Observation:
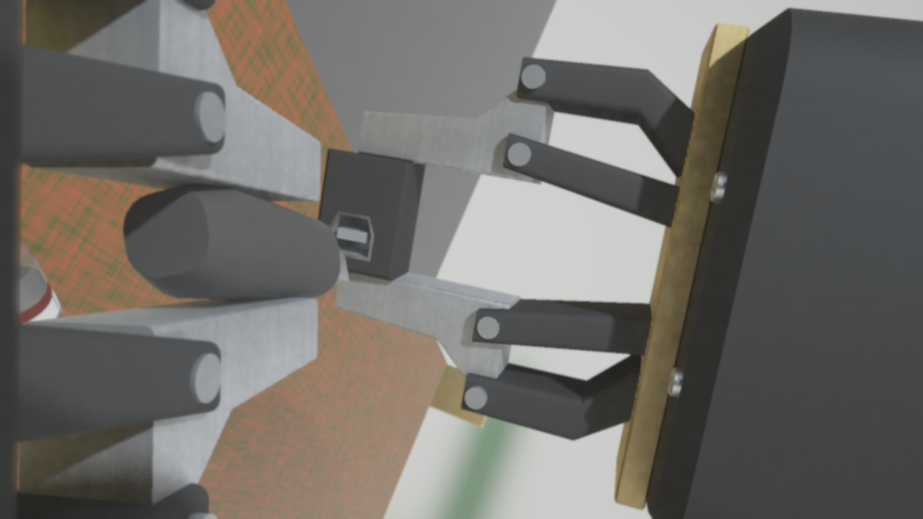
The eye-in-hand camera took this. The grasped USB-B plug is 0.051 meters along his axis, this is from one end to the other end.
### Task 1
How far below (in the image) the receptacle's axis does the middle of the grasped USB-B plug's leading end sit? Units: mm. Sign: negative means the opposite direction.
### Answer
4.2
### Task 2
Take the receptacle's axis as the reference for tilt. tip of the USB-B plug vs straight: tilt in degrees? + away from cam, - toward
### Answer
+4°
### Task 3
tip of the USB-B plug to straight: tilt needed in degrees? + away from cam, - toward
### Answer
-4°
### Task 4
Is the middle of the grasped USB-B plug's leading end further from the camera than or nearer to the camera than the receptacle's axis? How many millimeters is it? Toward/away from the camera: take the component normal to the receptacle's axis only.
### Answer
0.6 mm nearer
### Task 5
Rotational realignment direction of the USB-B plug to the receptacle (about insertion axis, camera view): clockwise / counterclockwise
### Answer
clockwise
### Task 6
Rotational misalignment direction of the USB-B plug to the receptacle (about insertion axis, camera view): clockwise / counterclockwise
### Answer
counterclockwise
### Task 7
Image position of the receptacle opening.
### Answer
(350, 235)
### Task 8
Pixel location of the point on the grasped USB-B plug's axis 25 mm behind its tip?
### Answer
(267, 253)
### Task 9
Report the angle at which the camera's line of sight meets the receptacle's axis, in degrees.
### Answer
18
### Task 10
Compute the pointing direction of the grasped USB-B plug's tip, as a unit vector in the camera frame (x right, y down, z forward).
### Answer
[0.12, 0.07, 0.99]
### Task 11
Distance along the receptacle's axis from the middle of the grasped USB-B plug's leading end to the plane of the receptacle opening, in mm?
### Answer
20.7 mm
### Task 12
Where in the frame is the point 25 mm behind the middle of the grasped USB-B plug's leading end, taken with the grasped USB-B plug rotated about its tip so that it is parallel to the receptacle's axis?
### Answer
(264, 284)
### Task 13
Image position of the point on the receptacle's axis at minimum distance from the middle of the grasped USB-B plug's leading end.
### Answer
(315, 243)
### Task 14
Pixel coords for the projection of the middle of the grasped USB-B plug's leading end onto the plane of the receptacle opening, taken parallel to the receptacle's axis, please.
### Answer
(358, 254)
